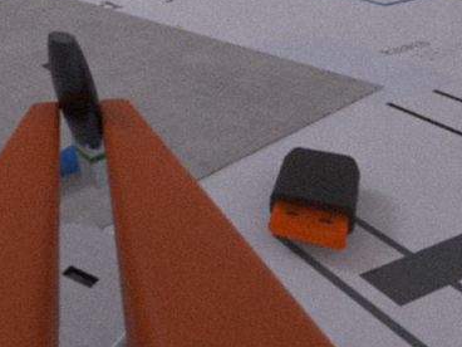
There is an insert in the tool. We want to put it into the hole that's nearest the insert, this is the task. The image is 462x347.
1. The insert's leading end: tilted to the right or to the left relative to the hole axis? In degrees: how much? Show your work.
Leading end at (97, 179)
30 mm back along its center line: (66, 57)
If it were straight, that would be at (91, 55)
The difference has a component of 25.0 px to the left
At about 4.63 px/mm, that's 25.0 / 4.63 = 5.4 mm
Its tail end leans asin(5.4 / 30) = 10° that way, so its leading end points to the right
Final answer: 10° right
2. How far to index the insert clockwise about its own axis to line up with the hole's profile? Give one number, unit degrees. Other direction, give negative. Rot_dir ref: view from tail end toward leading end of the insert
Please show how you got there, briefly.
Across its leading end, its midline runs from (90, 182) to (104, 176)
Matched to the hole, that would run from (92, 183) to (101, 175)
So it's rolled about 28° clockwise
Final answer: -28
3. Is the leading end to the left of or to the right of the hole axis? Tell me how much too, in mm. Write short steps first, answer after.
Leading end at (97, 179), hole at (80, 276)
Gap along the axis ≈ 29.0 mm
Pushed straight in, it lands at (102, 285)
Its miss has a component of 21.4 px to the right
Scale that way ≈ 4.09 px/mm
Offset = 21.4 / 4.09 = 5.2 mm
Final answer: 5.2 mm right
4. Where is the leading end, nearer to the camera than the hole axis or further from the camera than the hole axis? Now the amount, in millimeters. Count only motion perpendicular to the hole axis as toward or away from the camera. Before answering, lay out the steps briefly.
Leading end at (97, 179), hole at (80, 276)
Gap along the axis ≈ 29.0 mm
Pushed straight in, it lands at (102, 285)
Its miss has a component of 10.3 px nearer to the camera
Scale that way ≈ 2.83 px/mm
Offset = 10.3 / 2.83 = 3.6 mm
Final answer: 3.6 mm nearer
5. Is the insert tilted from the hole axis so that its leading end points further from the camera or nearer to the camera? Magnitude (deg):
1° nearer
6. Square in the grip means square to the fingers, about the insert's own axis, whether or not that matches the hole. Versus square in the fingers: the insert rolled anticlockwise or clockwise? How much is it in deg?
25° anticlockwise
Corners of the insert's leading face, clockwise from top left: (82, 175), (96, 169), (112, 183), (98, 189)
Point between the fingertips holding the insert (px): (80, 109)
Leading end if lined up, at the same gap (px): (74, 172)
